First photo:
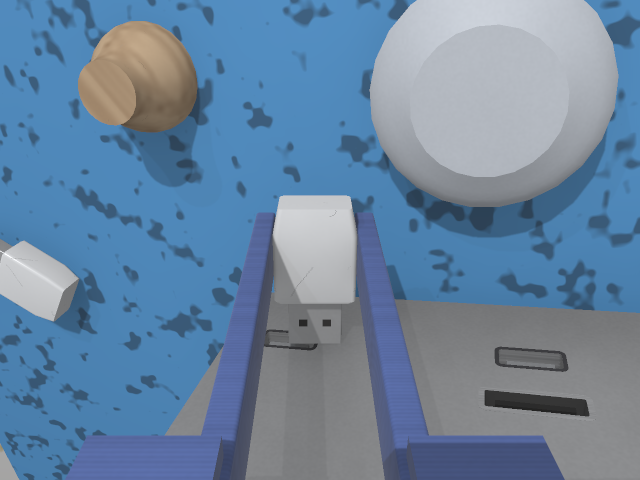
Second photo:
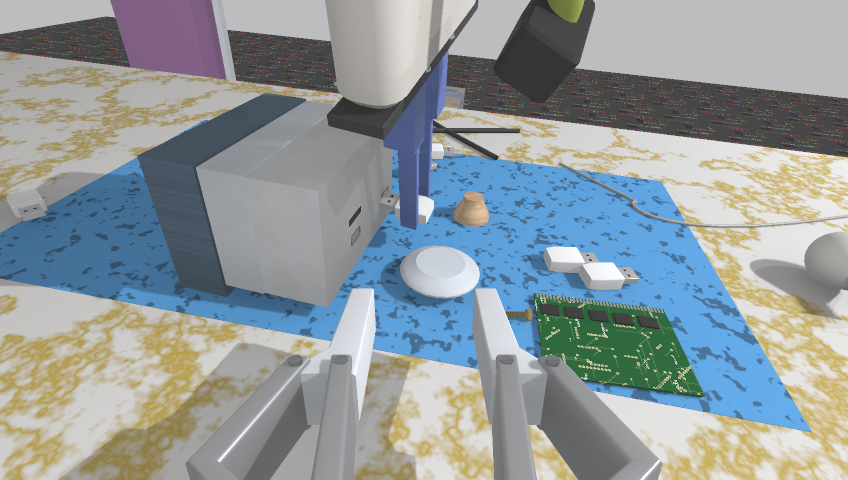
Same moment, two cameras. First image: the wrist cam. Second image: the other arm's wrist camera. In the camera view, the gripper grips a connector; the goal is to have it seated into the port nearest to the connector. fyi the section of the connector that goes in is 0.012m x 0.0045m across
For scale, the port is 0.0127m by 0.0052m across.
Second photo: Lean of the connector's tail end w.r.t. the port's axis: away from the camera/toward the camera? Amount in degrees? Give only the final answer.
3° toward

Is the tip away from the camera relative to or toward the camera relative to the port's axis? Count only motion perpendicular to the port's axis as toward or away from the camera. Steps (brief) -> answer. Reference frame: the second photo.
The second photo: tip at [383, 198], port at [384, 194]
The first photo: tip at [314, 338], port at [289, 339]
Let g be the gap along the axis, d the offset away from the second photo's camera, and s the offset downward in the second photo
s ≈ 3.3 mm
In the second photo it looks -0.7 mm out along the axis: 0.96 g + 0.27 d = -0.7
In the first photo it looks 5.9 mm across the axis (right is positive): -0.6 d + 0.8 s = 5.9
Solving: g = 0.8 mm, d = -5.4 mm
Answer: Toward

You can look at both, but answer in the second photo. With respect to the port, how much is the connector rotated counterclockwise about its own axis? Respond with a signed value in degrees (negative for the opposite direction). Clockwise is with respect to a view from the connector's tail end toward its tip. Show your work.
Across its tip, its midline runs from [379, 204] to [386, 193]
Matched to the port, that would run from [379, 202] to [386, 195]
So it's rolled about 15° counterclockwise
Answer: +15
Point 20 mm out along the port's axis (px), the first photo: [279, 265]
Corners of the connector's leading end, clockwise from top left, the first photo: [289, 333], [340, 333], [341, 344], [288, 344]
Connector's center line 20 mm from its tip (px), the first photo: [314, 261]
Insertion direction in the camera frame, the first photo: [0.10, 0.90, 0.43]
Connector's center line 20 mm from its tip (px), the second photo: [410, 206]
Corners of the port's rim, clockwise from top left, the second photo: [387, 186], [387, 193], [381, 201], [381, 195]
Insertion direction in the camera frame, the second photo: [-0.97, -0.19, 0.17]
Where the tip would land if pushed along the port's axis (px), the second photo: [381, 198]
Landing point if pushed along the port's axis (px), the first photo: [315, 341]

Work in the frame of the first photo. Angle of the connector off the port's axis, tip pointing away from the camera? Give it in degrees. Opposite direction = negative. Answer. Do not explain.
-1
